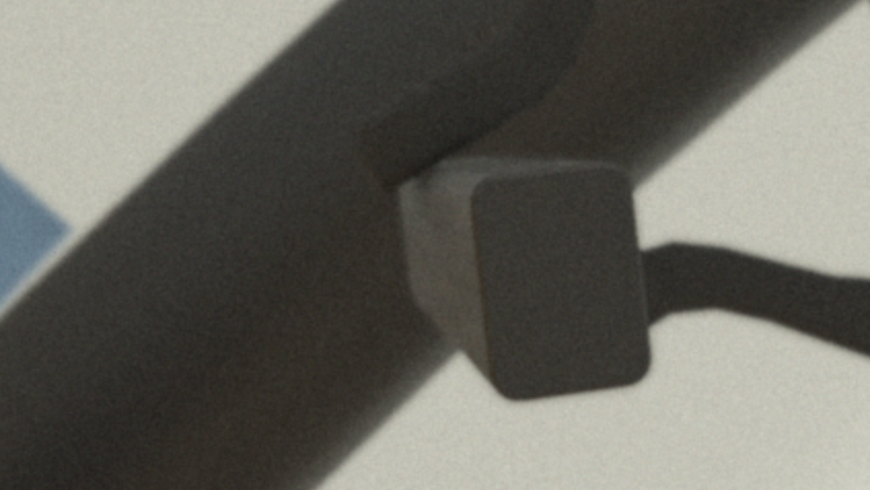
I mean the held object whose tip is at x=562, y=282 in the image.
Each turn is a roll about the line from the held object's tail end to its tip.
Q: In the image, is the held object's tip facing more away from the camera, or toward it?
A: Toward
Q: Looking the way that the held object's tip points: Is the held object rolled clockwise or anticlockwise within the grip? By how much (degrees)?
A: Anticlockwise, 24°
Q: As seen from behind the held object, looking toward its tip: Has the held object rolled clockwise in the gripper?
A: No
